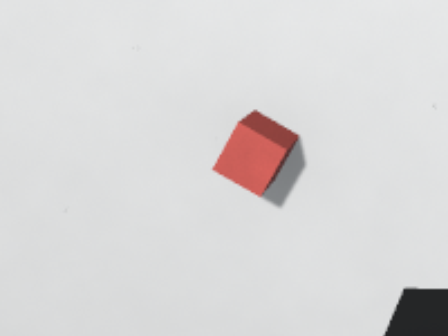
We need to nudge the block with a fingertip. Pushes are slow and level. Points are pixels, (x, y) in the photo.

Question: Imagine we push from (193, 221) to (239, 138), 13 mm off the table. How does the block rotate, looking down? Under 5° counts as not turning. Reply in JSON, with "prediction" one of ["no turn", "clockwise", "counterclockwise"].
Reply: {"prediction": "clockwise"}
